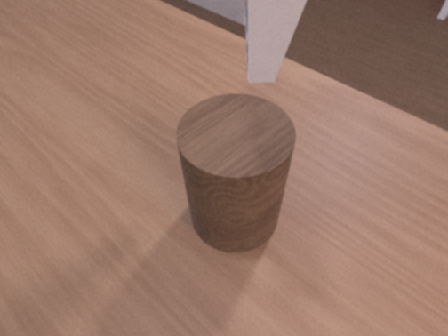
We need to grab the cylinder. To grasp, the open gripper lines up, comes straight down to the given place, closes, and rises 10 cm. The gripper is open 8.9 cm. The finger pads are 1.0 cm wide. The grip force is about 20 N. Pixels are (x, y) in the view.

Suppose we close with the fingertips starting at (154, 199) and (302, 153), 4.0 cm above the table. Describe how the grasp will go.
It's held firmly, and lifts cleanly.
